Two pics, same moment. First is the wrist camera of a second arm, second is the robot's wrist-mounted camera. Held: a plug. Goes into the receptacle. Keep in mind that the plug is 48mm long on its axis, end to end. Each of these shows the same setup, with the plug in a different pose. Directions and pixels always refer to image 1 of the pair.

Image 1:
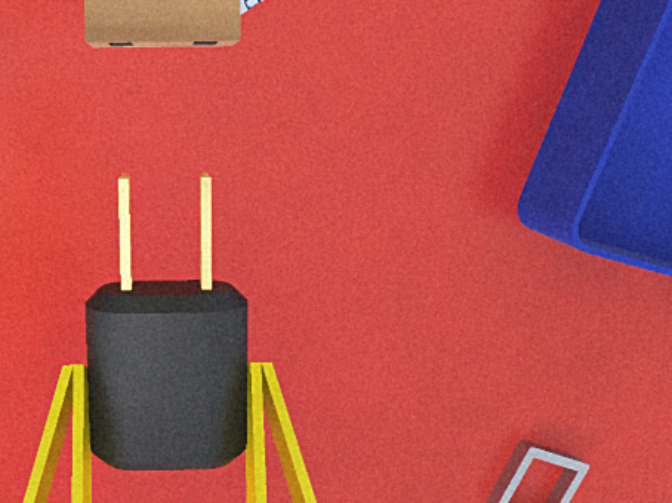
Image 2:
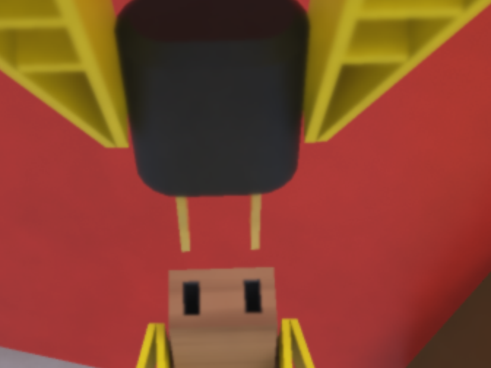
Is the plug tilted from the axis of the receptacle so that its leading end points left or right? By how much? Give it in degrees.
0 degrees

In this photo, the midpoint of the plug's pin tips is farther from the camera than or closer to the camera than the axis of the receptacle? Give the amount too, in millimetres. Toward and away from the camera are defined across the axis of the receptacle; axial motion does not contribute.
0.0 mm

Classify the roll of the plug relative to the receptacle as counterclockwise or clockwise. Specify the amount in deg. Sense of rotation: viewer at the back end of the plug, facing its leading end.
0 degrees
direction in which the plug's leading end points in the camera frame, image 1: [-0.01, -0.97, -0.22]

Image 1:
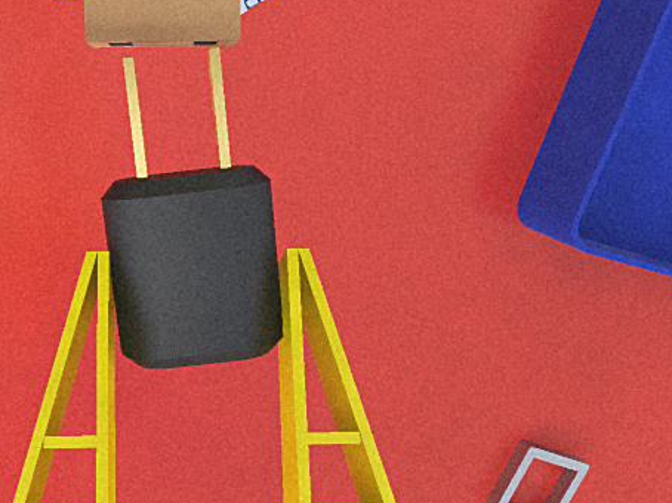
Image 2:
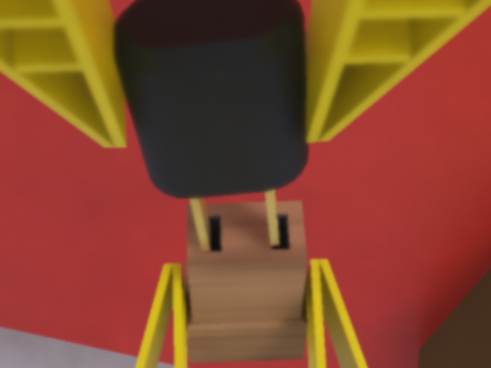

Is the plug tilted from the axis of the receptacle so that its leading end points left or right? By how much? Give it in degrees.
left, 6 degrees

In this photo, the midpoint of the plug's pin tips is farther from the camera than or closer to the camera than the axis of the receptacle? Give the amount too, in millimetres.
closer, 1.6 mm

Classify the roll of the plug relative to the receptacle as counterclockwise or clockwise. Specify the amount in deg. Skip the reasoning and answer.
0 degrees
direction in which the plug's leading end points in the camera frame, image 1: [-0.11, -0.97, -0.21]

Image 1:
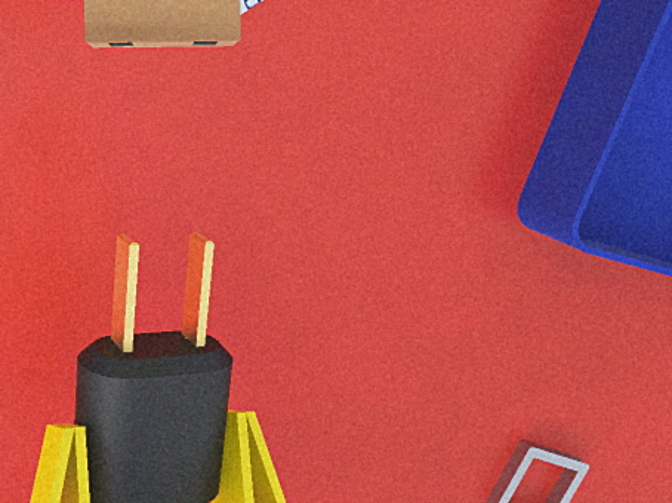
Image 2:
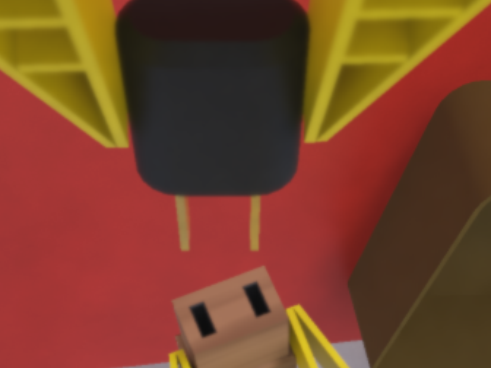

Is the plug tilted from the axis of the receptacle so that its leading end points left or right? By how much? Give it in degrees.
right, 5 degrees

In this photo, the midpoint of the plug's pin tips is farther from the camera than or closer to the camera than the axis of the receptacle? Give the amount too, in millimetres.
closer, 0.3 mm

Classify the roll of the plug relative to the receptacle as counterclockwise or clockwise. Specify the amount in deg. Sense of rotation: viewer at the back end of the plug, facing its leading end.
clockwise, 22 degrees
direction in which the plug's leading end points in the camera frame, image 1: [0.08, -0.95, -0.29]

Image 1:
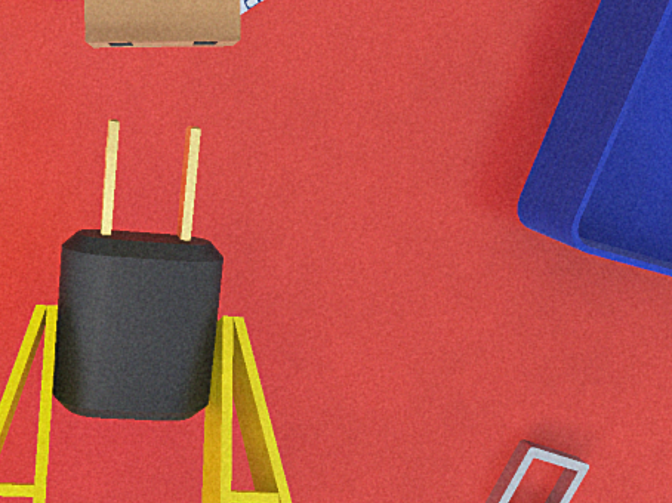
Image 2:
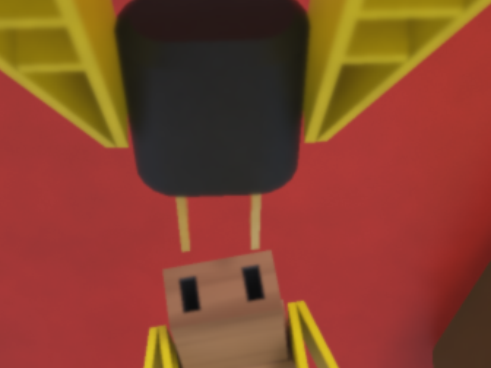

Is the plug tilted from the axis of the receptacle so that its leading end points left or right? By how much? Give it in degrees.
right, 6 degrees

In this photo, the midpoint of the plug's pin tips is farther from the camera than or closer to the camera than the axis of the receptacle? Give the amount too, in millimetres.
farther, 2.9 mm

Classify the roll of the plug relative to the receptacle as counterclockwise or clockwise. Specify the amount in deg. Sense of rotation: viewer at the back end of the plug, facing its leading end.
clockwise, 6 degrees
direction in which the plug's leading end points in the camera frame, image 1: [0.09, -0.98, -0.20]

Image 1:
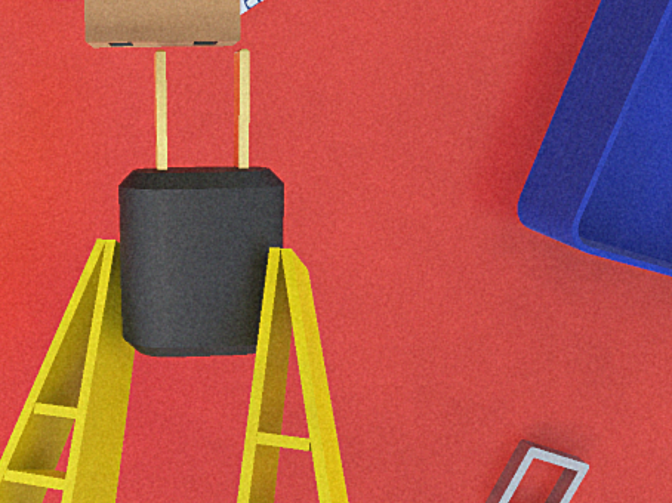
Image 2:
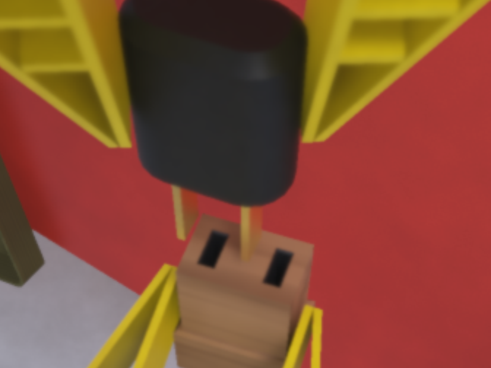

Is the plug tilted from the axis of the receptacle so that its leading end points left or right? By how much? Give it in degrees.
0 degrees

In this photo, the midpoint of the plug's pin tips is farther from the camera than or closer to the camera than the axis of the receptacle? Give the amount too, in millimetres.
farther, 2.1 mm

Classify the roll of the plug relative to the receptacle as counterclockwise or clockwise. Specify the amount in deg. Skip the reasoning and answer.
clockwise, 3 degrees
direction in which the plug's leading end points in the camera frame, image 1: [-0.01, -0.97, -0.22]

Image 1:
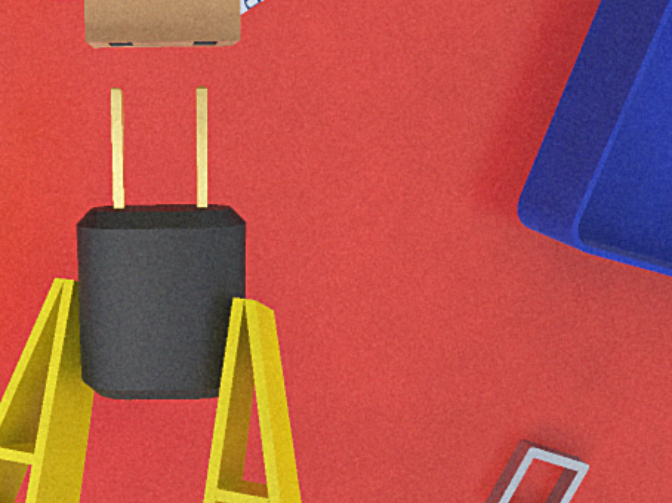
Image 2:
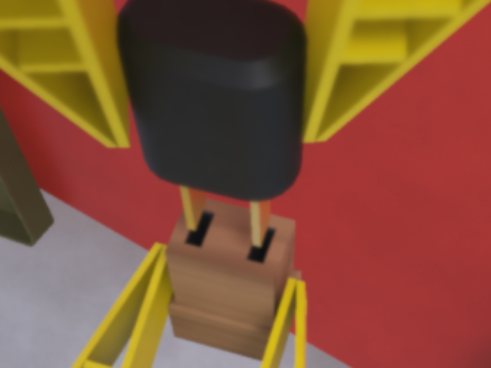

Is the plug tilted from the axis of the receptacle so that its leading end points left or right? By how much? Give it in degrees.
0 degrees

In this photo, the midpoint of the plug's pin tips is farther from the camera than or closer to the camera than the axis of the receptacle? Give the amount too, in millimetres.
closer, 1.7 mm

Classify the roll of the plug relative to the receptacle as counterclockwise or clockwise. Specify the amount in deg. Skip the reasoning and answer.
counterclockwise, 1 degree
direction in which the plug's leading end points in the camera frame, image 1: [-0.01, -0.98, -0.20]
